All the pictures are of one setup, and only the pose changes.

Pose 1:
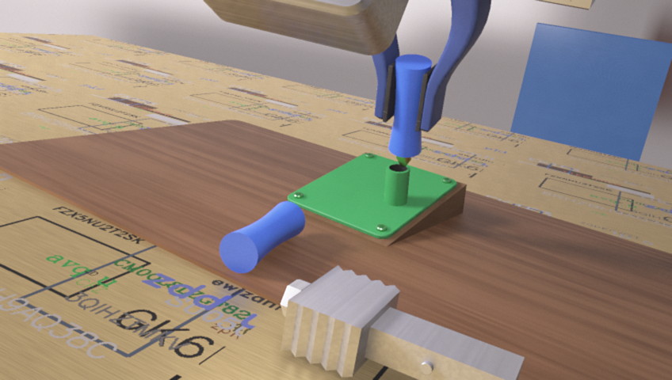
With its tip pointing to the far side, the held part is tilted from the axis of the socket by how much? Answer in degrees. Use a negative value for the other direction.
9
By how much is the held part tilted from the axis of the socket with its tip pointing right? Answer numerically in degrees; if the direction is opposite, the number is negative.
-1
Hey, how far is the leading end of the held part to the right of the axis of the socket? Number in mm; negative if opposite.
2
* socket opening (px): (398, 167)

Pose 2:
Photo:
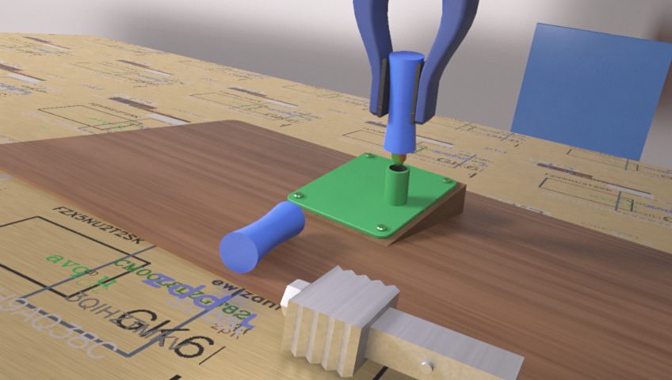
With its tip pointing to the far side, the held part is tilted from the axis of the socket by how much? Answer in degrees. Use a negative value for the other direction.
0
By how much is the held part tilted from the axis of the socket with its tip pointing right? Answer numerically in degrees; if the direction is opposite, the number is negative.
0
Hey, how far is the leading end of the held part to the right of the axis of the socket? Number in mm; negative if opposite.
0
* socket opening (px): (398, 167)

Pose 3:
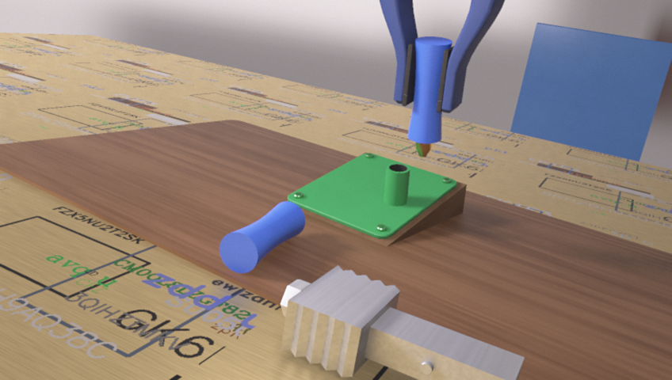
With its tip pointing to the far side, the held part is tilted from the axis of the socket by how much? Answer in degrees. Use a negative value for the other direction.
0
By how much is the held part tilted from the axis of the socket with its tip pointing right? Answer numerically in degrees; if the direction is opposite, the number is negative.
0
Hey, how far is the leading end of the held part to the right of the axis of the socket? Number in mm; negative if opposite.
11
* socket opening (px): (398, 167)

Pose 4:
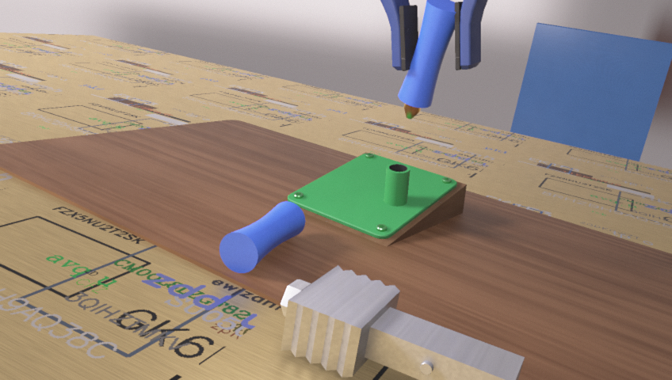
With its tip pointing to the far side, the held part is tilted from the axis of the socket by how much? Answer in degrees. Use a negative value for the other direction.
7
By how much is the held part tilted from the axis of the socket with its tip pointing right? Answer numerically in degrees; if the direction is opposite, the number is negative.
-11
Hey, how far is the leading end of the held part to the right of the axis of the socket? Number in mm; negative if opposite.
3
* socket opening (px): (398, 167)

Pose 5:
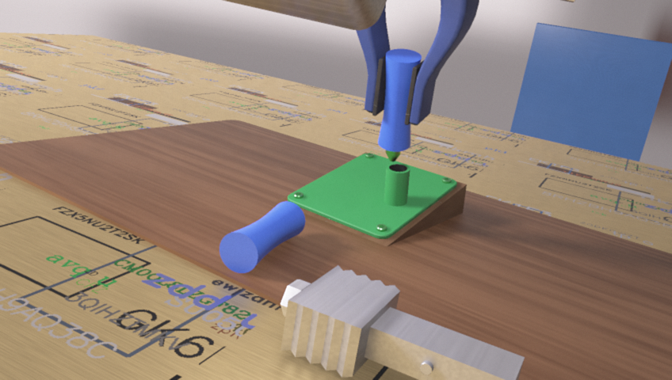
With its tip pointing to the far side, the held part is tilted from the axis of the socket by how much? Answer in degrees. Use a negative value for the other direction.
7
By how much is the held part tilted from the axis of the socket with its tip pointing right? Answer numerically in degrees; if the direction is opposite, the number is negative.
-2
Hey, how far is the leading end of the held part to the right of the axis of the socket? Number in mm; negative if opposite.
-3
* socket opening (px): (398, 167)

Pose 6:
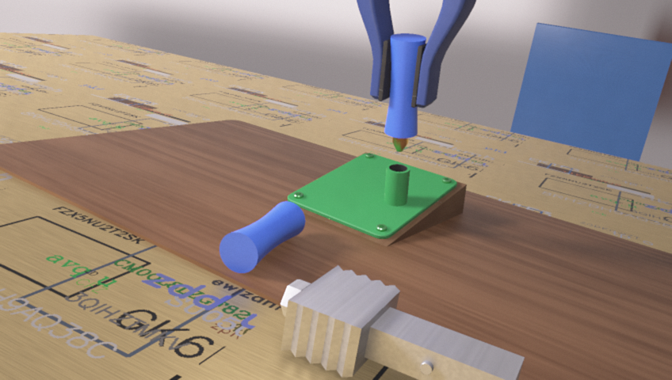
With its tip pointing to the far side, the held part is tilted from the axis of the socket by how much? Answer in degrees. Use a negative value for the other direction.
0
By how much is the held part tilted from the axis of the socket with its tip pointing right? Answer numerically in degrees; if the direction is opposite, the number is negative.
0
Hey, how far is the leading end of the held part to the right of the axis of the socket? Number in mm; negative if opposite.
0
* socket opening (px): (398, 167)

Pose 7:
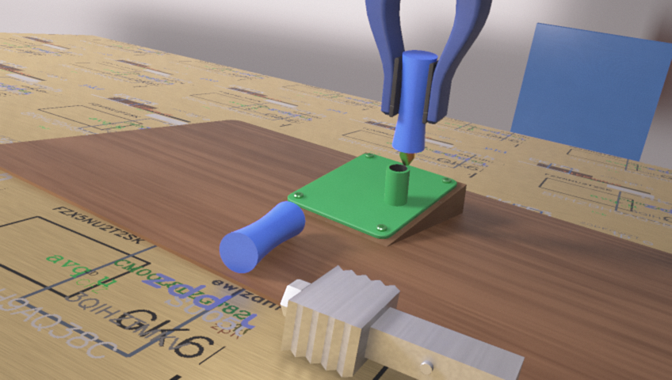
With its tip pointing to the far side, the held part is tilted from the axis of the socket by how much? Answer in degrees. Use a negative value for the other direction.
0
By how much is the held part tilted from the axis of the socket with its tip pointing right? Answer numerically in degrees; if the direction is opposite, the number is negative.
-2
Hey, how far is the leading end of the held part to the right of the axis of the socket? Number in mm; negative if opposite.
4
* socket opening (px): (398, 167)

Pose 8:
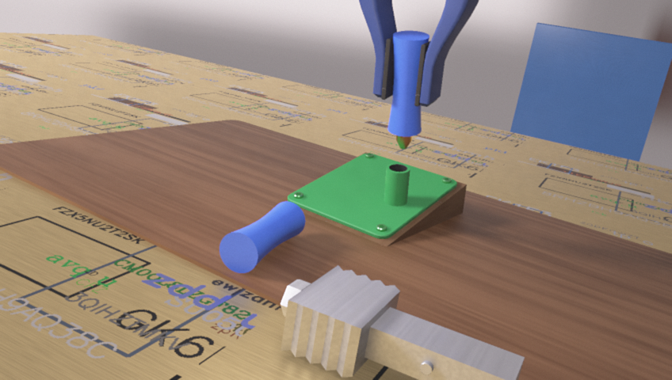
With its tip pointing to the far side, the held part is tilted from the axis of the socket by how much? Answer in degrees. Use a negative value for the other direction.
3
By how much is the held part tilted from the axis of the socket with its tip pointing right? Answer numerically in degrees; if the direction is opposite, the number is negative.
0
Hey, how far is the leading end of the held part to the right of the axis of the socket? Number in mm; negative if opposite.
2
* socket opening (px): (398, 167)
